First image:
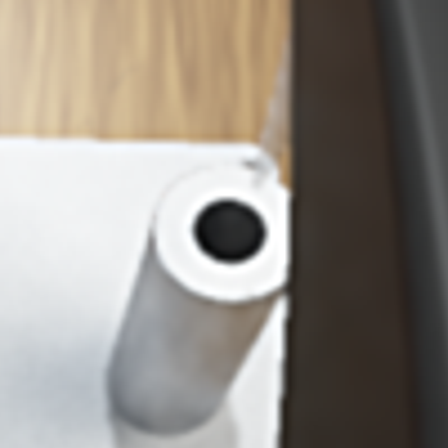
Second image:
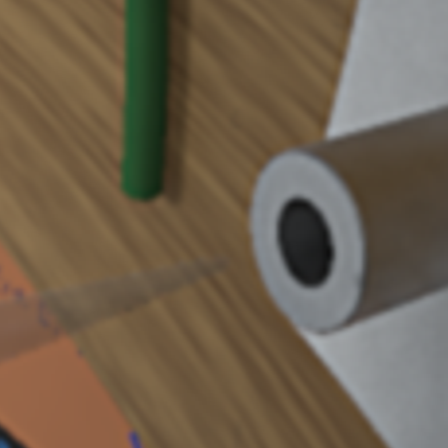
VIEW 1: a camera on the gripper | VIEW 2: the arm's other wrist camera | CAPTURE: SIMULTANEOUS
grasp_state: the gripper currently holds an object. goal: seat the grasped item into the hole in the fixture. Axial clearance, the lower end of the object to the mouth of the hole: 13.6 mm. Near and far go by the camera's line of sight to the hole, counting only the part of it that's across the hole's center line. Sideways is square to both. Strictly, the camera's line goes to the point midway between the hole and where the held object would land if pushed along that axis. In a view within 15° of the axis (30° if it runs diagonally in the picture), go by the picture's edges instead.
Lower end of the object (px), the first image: [256, 185]
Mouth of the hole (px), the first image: [229, 231]
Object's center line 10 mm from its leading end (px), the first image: [272, 147]
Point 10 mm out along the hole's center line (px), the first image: [243, 197]
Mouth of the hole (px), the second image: [305, 243]
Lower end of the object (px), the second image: [225, 261]
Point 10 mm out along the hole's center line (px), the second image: [246, 262]
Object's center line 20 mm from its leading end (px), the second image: [87, 304]
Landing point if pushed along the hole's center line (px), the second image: [307, 235]
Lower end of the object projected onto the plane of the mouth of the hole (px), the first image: [237, 231]

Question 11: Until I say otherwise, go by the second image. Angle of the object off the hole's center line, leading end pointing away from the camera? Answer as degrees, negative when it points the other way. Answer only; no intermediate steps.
0
